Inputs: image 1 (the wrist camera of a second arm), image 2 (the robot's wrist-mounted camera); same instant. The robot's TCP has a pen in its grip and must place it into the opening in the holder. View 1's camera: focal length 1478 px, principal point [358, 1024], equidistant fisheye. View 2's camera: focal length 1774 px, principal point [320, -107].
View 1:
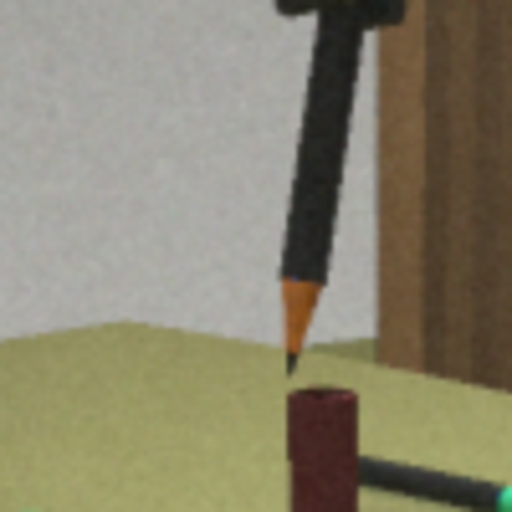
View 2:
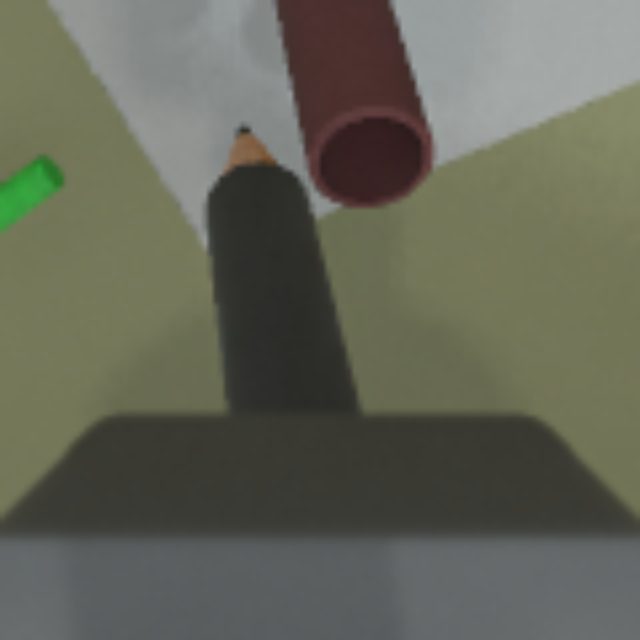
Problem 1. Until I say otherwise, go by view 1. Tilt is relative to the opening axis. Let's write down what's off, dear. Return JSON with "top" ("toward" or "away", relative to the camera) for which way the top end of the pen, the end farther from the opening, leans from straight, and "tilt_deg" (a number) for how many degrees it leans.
{"top": "away", "tilt_deg": 12.0}

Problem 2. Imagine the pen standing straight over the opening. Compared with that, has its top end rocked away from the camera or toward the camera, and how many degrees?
Away from the camera, 12.0 degrees.

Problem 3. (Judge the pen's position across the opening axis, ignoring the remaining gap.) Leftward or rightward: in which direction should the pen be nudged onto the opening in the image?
Rightward

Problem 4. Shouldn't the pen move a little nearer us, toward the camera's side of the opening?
Yes

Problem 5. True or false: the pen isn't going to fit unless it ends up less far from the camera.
True

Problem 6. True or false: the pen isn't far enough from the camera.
False

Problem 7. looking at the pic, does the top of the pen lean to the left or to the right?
right

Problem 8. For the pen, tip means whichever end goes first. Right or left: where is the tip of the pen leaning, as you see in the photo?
left

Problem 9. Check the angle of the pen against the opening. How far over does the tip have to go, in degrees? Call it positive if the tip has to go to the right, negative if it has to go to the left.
+8.7°
